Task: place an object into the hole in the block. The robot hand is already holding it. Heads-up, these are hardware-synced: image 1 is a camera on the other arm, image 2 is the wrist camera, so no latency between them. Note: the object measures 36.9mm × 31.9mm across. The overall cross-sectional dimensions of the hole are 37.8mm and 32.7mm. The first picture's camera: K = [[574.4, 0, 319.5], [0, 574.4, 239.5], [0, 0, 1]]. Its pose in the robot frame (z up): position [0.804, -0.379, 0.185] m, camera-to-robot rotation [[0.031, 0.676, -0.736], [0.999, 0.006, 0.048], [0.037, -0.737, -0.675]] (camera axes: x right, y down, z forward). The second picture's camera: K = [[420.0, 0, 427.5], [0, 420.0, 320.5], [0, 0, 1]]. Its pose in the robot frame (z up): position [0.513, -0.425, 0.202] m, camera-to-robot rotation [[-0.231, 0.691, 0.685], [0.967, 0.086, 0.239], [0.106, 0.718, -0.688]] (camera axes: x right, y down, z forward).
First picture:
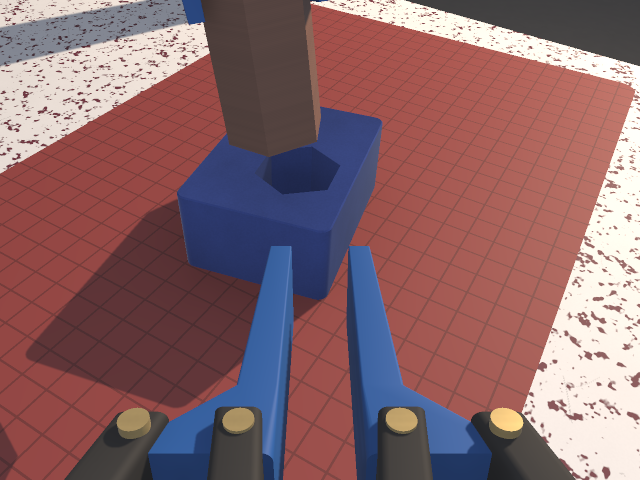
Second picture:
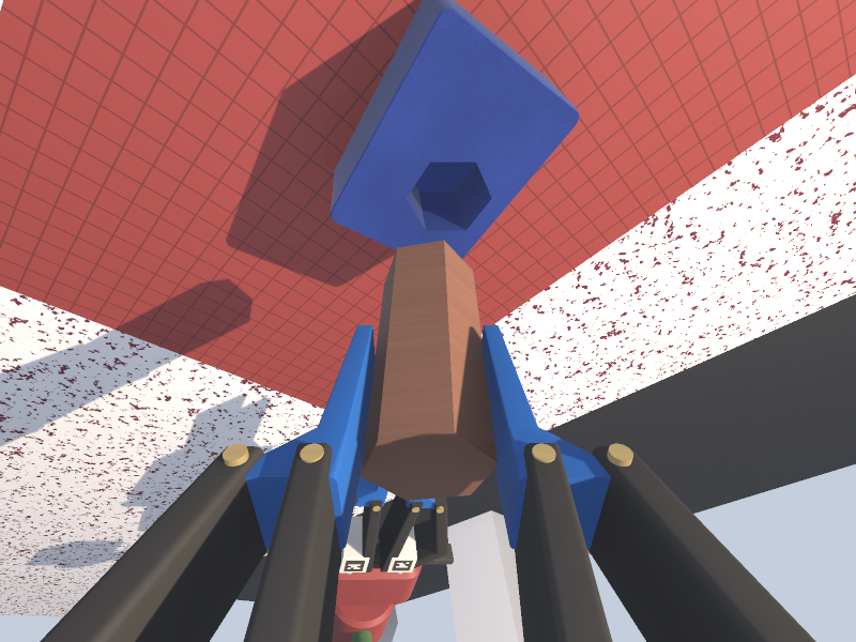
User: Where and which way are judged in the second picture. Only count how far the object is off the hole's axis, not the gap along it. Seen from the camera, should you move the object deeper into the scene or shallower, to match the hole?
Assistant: Shallower
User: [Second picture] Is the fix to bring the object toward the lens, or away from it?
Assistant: Toward the lens, 14 mm.
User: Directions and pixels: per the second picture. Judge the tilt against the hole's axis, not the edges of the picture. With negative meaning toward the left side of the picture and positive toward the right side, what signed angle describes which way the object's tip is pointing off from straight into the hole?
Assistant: +5°
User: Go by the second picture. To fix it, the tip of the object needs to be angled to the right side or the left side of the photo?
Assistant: It needs to be angled to the left side.
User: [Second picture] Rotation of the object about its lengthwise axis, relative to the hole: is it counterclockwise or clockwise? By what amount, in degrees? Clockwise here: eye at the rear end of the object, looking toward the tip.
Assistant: counterclockwise, 14 deg
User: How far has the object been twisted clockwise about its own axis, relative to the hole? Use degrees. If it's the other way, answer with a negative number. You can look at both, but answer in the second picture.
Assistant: -14
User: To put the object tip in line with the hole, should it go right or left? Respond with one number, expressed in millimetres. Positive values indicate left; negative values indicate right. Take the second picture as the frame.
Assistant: -16
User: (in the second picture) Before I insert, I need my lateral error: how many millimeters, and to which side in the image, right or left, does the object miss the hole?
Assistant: 16 mm, left
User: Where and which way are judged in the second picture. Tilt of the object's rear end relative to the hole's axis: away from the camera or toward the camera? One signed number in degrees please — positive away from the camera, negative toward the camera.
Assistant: -5
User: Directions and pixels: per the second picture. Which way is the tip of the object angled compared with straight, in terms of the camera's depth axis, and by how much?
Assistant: Away from the camera, 5°
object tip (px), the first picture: (276, 130)
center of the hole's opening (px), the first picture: (298, 169)
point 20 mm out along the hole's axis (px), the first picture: (298, 129)
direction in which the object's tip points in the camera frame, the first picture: [0.08, 0.76, 0.64]
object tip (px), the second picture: (428, 277)
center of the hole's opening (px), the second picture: (449, 198)
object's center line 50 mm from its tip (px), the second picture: (428, 369)
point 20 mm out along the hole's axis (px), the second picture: (456, 224)
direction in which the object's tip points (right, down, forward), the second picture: [0.00, -0.67, 0.74]
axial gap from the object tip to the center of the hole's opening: 31 mm
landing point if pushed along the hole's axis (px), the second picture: (420, 233)
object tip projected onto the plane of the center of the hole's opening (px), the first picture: (277, 196)
